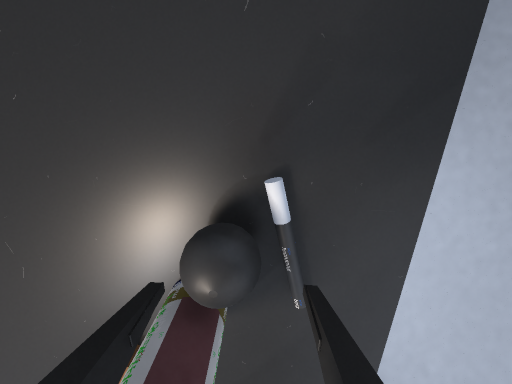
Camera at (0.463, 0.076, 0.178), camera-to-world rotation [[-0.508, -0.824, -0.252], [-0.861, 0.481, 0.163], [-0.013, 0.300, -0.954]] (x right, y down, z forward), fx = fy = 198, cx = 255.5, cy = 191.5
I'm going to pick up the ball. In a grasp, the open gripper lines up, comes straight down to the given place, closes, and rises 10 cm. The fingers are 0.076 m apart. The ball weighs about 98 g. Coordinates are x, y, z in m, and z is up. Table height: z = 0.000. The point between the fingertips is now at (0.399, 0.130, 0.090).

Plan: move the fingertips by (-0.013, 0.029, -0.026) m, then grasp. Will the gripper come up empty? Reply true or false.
true

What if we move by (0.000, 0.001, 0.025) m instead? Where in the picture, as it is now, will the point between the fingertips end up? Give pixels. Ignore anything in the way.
(224, 332)

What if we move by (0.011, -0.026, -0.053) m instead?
(262, 211)

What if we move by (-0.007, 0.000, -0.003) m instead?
(240, 292)

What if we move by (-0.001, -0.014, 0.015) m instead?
(256, 301)

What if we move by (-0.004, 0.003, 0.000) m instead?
(233, 295)

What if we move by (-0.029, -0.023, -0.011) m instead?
(292, 291)

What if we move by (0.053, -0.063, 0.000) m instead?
(290, 142)

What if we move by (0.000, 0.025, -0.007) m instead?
(200, 295)
